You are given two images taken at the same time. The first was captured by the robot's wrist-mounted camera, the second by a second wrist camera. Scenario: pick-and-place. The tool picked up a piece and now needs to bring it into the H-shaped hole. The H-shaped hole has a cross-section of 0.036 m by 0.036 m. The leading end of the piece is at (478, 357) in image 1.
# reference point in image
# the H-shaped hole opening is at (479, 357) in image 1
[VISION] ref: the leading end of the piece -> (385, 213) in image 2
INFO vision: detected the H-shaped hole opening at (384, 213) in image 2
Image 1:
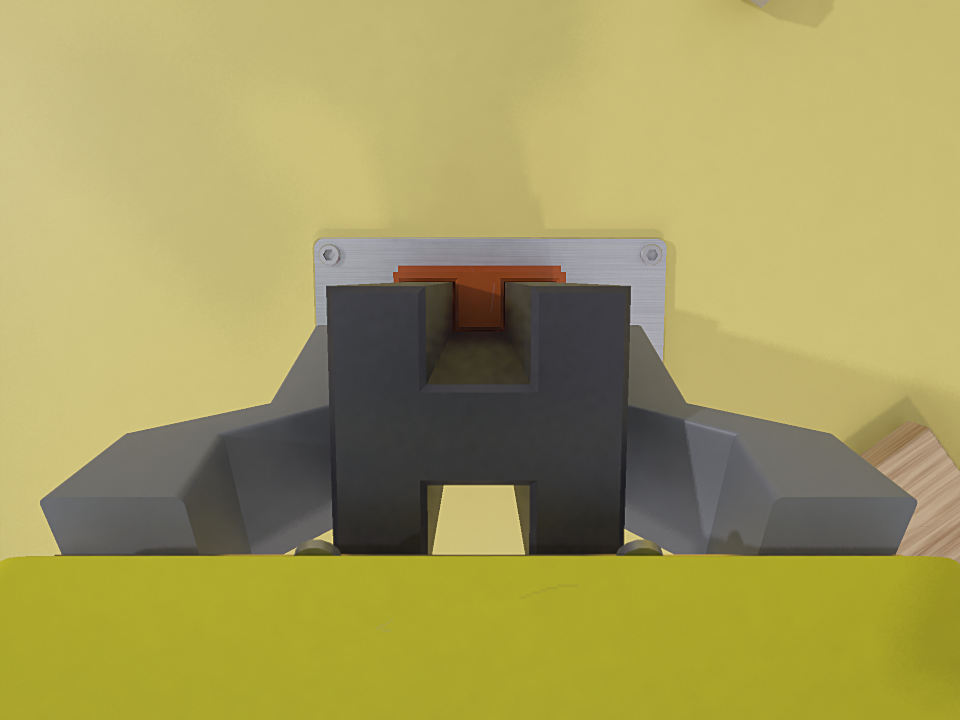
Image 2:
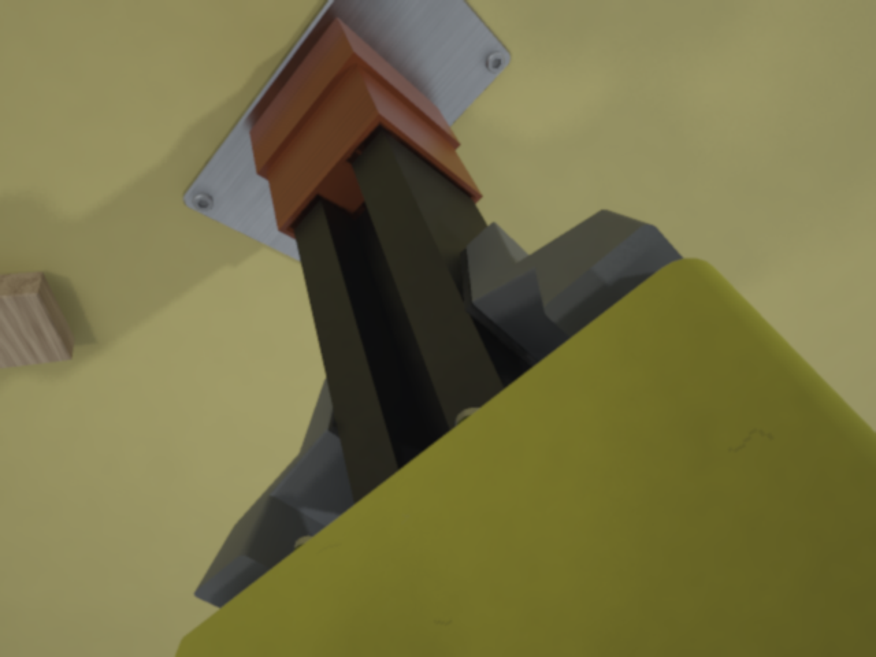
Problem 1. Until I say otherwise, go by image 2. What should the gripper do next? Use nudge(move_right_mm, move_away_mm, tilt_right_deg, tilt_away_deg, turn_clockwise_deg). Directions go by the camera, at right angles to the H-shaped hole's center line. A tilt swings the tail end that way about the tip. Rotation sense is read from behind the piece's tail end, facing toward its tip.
nudge(-0.3, -0.1, 0, 0, 0)
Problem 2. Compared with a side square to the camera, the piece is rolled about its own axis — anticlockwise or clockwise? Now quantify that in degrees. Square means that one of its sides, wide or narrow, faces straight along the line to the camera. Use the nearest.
30 degrees anticlockwise
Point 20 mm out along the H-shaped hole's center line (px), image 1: (479, 368)
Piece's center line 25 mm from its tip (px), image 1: (478, 370)
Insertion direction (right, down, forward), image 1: [0.00, -0.13, 0.99]
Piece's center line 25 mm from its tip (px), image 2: (410, 274)
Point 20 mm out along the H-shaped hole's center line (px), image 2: (404, 261)
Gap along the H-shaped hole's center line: 0 mm
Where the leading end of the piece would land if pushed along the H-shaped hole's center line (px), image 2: (385, 212)
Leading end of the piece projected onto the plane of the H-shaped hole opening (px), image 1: (478, 357)
